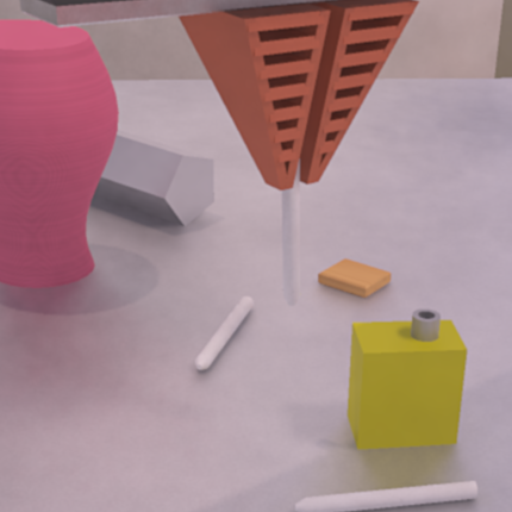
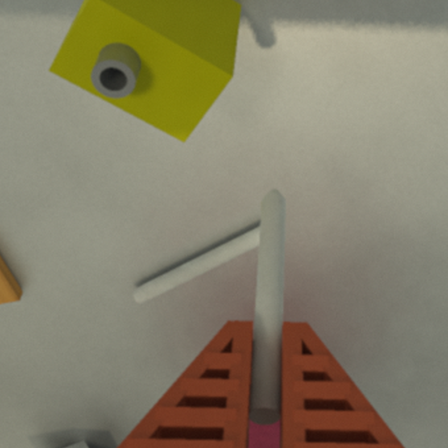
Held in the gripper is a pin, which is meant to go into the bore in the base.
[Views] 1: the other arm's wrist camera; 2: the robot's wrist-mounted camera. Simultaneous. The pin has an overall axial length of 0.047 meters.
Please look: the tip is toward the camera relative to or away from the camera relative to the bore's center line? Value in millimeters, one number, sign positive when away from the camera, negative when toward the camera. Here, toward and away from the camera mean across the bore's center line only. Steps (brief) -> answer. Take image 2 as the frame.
Image 2: tip at (274, 192), bore at (113, 79)
Image 1: tip at (291, 305), bore at (426, 315)
Let g be the gap along the axis, d the offset away from image 2's camera, and s the offset to the right in image 2
s ≈ 32.0 mm
In image 2 it looks 9.6 mm out along the axis: 0.54 g + 0.82 d - 0.18 s = 9.6
In image 1 it looks -0.7 mm out along the axis: 0.9 g + 0.35 d - 0.27 s = -0.7
Solving: g = 2.1 mm, d = 17.4 mm
Answer: 17.4
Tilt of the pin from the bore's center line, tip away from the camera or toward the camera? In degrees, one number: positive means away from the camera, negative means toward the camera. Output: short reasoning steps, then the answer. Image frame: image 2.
If it were straight, the pin would be seen about 39° from end-on
It's seen about 43° from end-on
Its back end leans 43 - 39 = 4° away from the camera, so its tip points toward the camera
Answer: -4
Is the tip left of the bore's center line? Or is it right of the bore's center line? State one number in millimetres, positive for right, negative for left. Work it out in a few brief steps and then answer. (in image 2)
Tip at (274, 192), bore at (113, 79)
Gap along the axis ≈ 2.3 mm
Pushed straight in, it lands at (274, 184)
Its miss has a component of 176.1 px right
Scale that way ≈ 5.5 px/mm
Offset = 176.1 / 5.5 = 32.0 mm
Answer: 32.0
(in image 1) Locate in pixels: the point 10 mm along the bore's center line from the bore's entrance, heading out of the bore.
(429, 281)
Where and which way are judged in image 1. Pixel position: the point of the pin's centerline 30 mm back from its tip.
(290, 195)
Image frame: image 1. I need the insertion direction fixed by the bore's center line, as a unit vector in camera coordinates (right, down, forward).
[-0.08, 0.88, 0.48]
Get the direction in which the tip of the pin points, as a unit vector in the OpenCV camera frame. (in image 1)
[-0.04, 0.90, 0.43]
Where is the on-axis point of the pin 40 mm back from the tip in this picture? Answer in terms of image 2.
(266, 372)
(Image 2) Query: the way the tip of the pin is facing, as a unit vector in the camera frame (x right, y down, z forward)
[0.02, -0.65, 0.76]
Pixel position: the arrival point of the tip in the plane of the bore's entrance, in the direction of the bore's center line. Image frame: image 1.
(291, 312)
